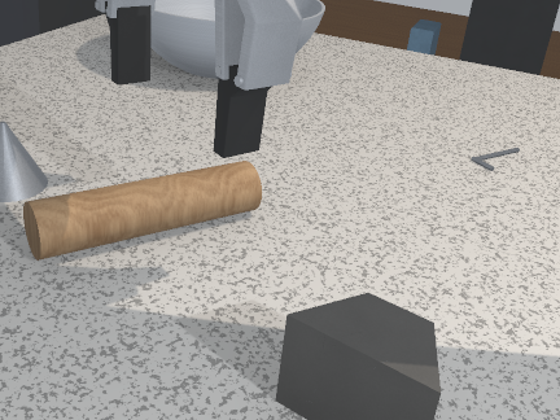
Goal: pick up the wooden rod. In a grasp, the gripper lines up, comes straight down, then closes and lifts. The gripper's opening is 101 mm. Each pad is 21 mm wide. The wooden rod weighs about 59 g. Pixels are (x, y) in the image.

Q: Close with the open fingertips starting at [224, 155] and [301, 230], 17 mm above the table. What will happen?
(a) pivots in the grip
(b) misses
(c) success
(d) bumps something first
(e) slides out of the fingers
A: c
